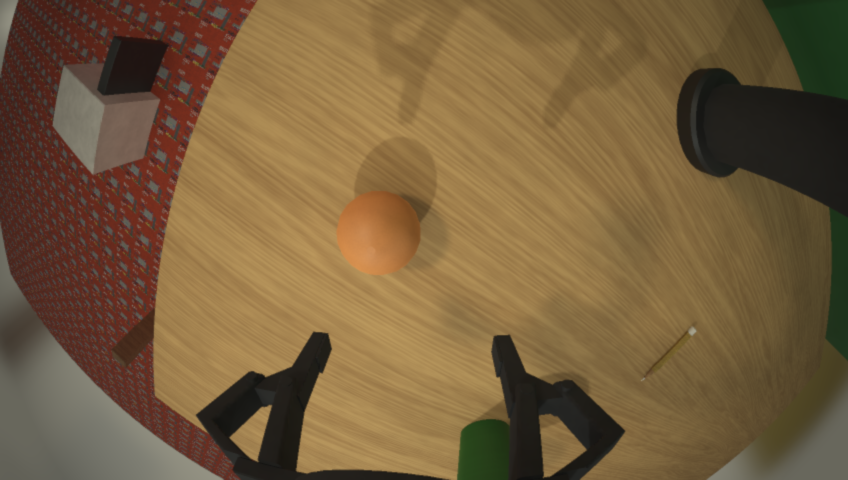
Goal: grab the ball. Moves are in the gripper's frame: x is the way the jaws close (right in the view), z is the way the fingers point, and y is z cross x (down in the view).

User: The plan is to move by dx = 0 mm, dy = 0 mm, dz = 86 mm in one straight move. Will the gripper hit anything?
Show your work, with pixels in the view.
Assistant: Path of the gripper's tip: (409, 344) to (418, 256)
Height above the table: 102 mm to 16 mm
After 61 mm, a finger hits the ball at (356, 267).
Answer: Yes.

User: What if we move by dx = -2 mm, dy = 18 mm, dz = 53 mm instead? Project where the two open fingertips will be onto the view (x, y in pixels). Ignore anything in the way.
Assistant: (355, 305) and (472, 307)

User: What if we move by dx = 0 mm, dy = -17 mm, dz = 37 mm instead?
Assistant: (344, 268) and (483, 268)

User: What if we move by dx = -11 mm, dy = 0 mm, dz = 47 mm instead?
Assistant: (334, 285) and (458, 286)

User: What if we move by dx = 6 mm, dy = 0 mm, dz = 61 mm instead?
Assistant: (367, 274) and (485, 274)

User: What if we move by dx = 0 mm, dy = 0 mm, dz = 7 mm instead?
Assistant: (334, 331) and (489, 333)

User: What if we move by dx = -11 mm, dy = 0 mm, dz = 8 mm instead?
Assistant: (313, 327) and (466, 332)

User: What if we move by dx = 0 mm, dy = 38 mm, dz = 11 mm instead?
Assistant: (348, 379) and (480, 381)
